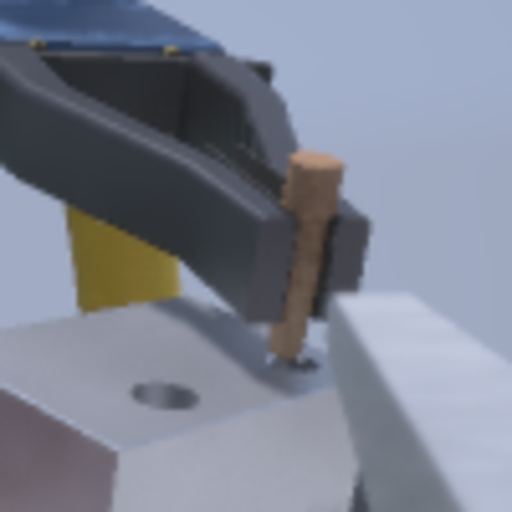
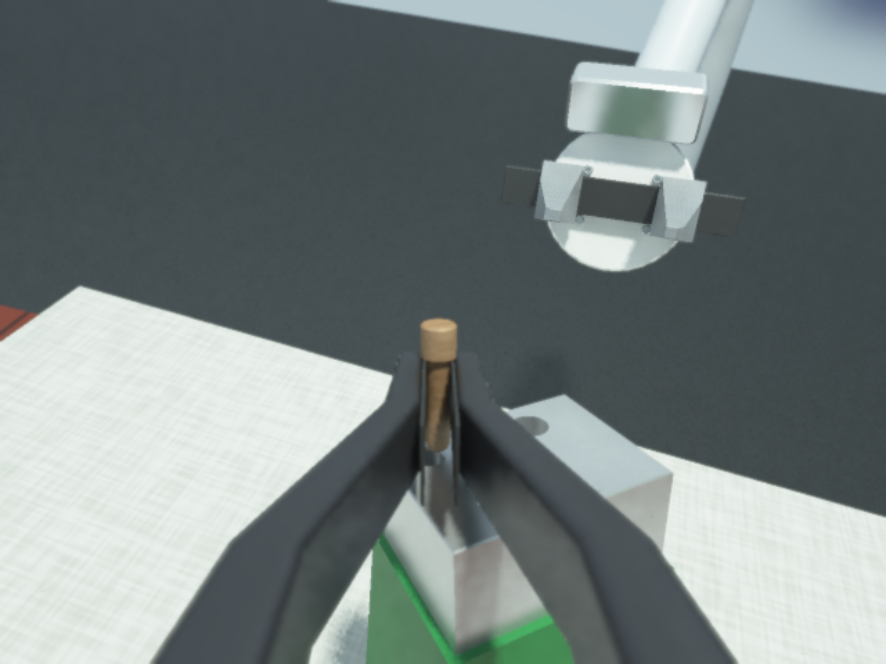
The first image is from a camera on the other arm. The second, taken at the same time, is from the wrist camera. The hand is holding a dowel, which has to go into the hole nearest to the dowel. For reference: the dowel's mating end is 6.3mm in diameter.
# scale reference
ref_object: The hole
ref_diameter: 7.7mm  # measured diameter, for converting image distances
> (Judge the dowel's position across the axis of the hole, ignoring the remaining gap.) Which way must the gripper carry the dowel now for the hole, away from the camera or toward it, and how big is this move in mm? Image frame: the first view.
Away from the camera, 1.8 mm.
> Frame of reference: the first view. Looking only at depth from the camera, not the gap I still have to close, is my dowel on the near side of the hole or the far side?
It's on the near side.
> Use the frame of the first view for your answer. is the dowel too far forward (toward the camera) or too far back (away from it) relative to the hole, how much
too far forward, 1.8 mm
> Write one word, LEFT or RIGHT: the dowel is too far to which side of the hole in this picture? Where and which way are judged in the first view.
LEFT
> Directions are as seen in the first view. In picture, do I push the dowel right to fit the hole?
Yes
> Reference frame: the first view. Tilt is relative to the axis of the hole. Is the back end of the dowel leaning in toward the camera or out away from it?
toward
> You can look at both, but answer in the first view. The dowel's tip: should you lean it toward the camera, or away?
toward
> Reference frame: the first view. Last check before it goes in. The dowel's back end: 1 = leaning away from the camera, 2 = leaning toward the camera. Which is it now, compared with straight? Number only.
2
